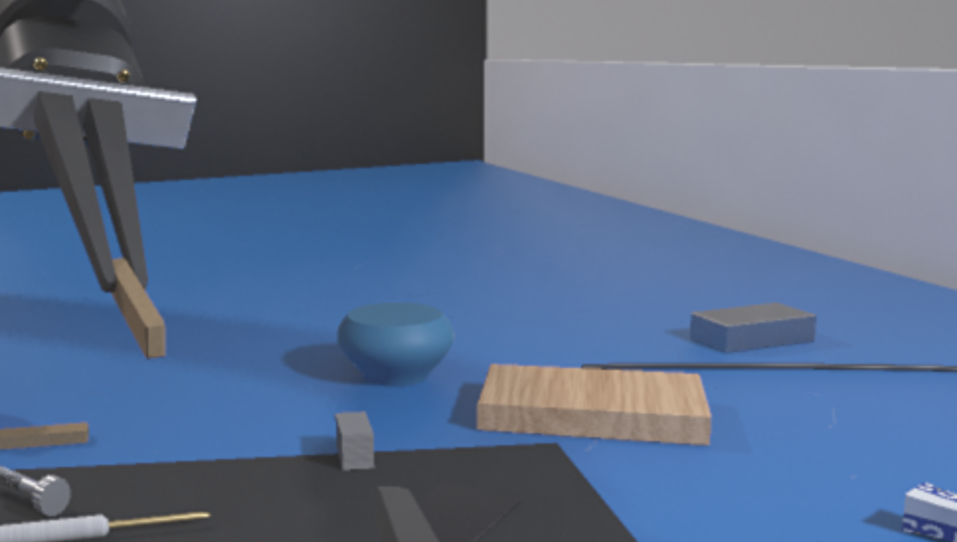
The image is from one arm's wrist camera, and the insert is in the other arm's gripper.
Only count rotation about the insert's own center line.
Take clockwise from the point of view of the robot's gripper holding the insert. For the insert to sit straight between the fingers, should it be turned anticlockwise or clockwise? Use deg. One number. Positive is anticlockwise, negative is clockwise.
10
